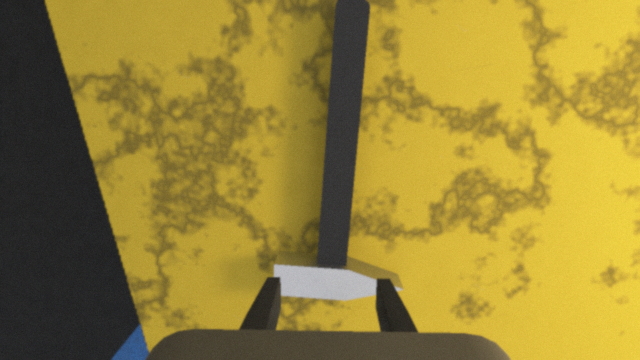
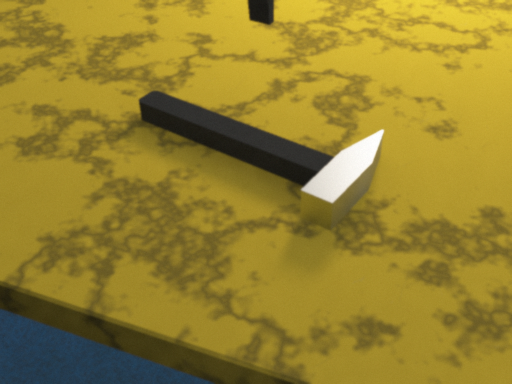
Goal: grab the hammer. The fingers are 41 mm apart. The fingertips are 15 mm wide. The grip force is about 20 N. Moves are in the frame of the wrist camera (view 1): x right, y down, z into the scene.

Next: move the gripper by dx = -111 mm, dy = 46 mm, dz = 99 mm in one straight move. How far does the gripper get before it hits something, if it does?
All the way

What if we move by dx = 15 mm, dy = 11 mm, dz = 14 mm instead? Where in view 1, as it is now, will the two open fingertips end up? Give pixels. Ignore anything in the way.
(316, 306) and (403, 308)

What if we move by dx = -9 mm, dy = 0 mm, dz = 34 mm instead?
(270, 272) and (349, 273)

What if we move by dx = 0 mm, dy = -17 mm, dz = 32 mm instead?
(287, 239) and (366, 240)

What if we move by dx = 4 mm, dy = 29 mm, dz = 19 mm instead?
(292, 340) and (378, 341)
